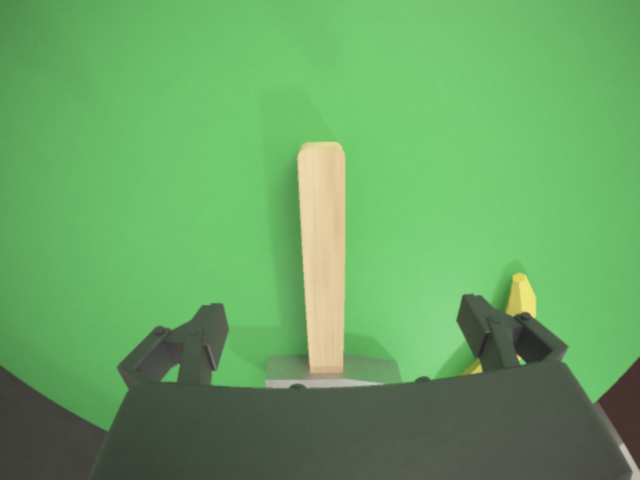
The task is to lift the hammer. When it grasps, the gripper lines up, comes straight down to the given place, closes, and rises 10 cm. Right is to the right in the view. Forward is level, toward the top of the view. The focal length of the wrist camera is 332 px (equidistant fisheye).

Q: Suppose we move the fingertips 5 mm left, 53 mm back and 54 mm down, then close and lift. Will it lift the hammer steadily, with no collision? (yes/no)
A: yes

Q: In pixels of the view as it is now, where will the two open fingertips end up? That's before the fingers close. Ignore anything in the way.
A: (249, 326) and (405, 321)

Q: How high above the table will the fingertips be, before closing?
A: 9 mm

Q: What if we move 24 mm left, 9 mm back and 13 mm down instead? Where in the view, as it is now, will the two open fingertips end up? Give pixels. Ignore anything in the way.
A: (190, 313) and (400, 309)

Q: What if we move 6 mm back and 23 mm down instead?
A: (238, 297) and (440, 290)
